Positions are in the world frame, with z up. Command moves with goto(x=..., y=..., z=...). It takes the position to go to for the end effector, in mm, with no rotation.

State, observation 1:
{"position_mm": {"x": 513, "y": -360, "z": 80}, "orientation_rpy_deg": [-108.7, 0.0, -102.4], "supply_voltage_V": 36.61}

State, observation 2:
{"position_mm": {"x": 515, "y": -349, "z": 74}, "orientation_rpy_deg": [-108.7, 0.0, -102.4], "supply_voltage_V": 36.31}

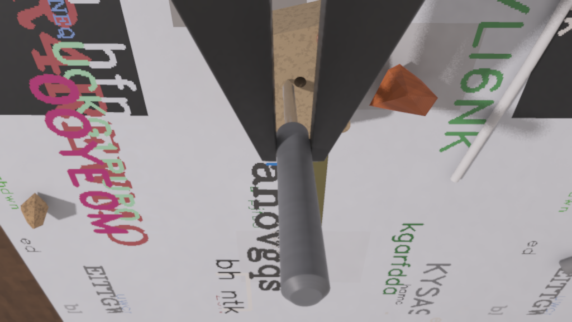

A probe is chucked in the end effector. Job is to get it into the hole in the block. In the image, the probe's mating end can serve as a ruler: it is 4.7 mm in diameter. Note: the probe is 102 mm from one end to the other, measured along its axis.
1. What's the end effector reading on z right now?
74
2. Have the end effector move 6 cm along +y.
goto(x=515, y=-289, z=74)
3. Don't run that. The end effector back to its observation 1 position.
goto(x=513, y=-360, z=80)
